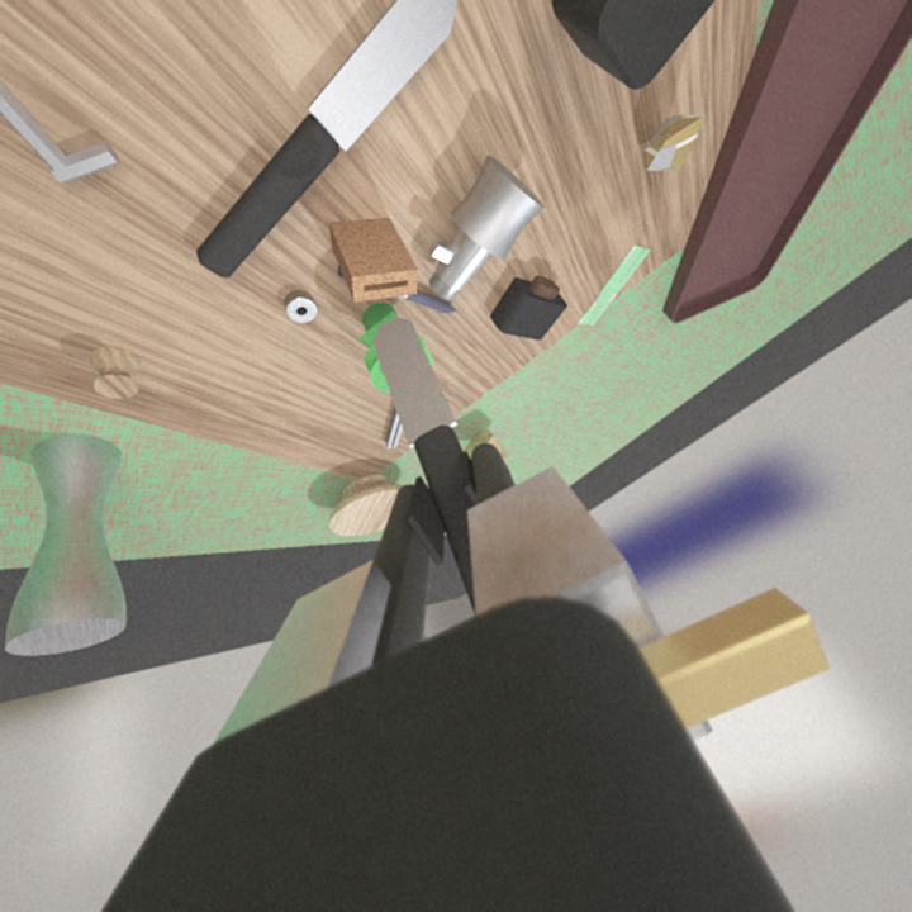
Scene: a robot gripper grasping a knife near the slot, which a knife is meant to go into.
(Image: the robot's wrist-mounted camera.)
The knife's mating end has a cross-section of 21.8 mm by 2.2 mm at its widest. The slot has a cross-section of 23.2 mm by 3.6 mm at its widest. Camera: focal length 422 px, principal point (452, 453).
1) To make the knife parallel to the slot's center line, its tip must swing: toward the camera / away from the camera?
toward
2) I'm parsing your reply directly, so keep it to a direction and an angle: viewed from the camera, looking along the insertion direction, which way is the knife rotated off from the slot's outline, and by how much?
counterclockwise 27.9°
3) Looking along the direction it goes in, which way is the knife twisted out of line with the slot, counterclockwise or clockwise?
It's twisted 27.9° counterclockwise out of line.
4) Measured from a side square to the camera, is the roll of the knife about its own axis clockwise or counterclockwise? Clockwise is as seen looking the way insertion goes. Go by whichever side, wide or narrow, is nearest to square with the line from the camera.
counterclockwise
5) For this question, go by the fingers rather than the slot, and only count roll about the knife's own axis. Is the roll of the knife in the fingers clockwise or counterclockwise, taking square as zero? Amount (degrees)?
clockwise, 1.0°
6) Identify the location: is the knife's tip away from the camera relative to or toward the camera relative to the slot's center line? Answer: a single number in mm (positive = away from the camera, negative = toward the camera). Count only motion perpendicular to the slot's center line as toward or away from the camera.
+2.2
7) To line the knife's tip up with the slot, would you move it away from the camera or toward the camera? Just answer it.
toward
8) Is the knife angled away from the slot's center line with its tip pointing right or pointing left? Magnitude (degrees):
right, 1.8°
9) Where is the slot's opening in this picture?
(385, 285)
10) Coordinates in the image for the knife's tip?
(388, 322)
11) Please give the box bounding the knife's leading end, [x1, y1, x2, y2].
[379, 316, 397, 327]
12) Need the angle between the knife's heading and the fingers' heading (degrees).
46.1°
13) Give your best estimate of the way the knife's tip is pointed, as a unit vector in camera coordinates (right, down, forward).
[-0.33, -0.80, 0.50]
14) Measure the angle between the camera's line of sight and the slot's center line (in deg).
39.2°
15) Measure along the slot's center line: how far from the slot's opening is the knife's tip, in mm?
21.9 mm
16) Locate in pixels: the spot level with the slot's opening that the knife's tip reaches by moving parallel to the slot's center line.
(375, 294)
